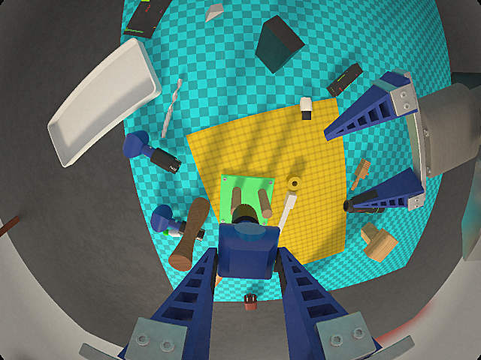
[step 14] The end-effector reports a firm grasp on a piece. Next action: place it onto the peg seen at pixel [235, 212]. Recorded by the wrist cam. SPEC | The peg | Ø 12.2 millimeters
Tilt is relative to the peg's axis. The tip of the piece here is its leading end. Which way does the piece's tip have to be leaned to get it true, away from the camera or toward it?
Toward

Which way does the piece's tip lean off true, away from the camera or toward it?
Away

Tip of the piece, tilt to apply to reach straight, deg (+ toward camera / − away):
13°

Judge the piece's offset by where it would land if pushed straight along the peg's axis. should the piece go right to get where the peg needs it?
no

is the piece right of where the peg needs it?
yes

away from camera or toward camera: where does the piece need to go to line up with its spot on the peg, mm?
away from camera, 16.5 mm

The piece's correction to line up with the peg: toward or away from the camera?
Away
